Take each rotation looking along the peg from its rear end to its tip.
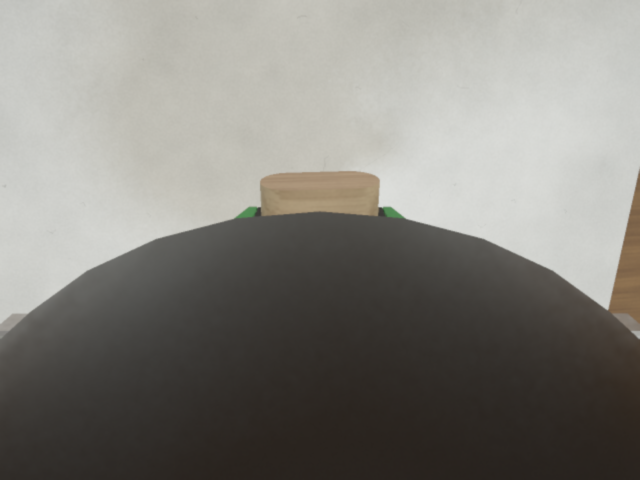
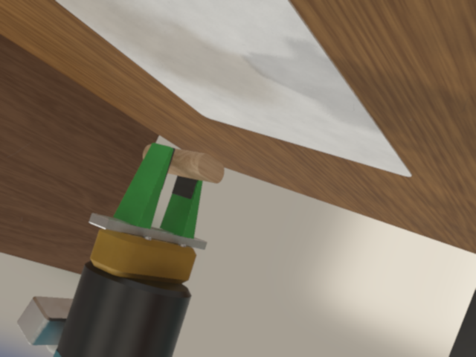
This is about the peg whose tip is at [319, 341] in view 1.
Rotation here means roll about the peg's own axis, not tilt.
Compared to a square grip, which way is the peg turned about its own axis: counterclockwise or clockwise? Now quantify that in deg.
counterclockwise, 6°
